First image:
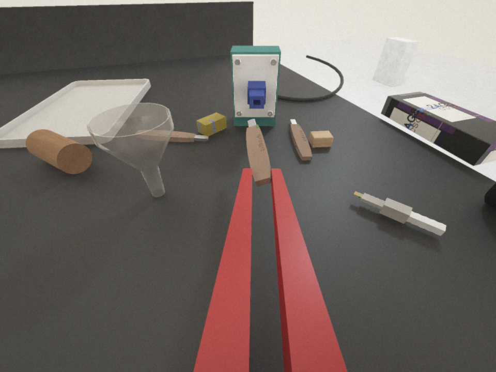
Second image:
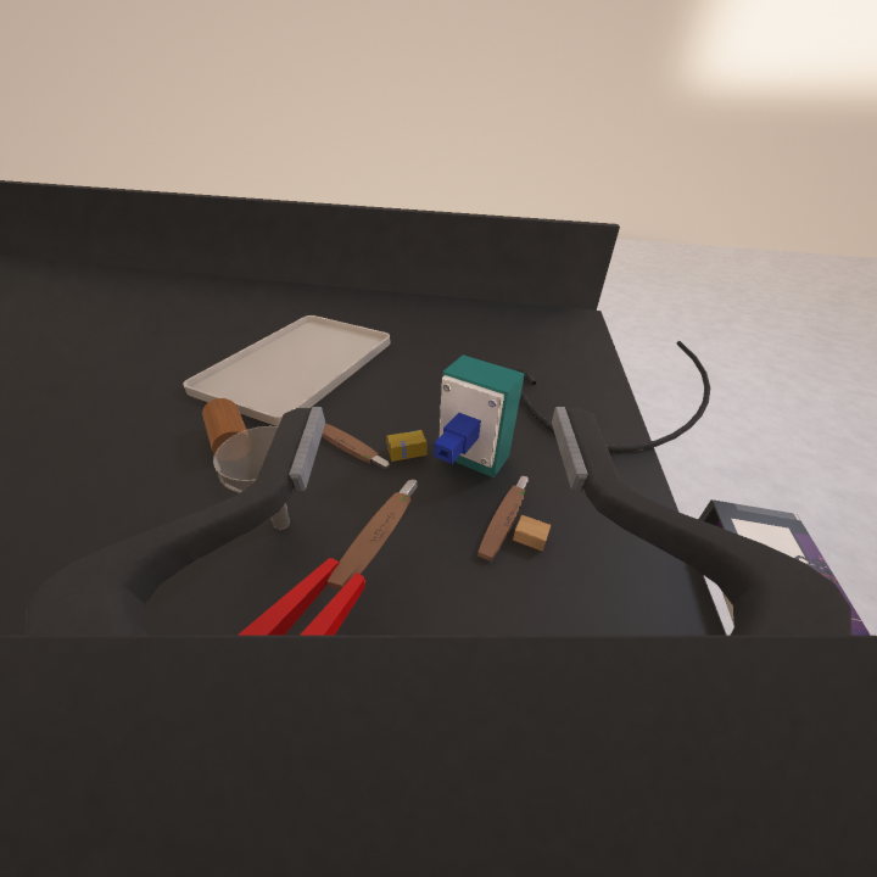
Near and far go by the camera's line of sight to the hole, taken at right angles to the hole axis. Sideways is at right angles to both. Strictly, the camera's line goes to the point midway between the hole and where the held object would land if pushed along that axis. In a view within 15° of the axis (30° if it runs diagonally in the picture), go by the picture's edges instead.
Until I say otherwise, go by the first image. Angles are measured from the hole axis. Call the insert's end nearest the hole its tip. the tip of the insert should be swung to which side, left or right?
right

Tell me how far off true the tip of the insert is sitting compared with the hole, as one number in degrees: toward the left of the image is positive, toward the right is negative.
6°

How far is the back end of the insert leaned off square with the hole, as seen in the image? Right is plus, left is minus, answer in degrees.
6°

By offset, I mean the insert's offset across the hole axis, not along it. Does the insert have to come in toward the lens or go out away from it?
in

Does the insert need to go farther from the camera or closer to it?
Closer to the camera, by 4.9 mm.

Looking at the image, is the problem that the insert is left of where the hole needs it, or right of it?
It's left of it.

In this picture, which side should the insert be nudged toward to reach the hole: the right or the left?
It should be nudged toward the right.

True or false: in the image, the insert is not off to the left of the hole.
False
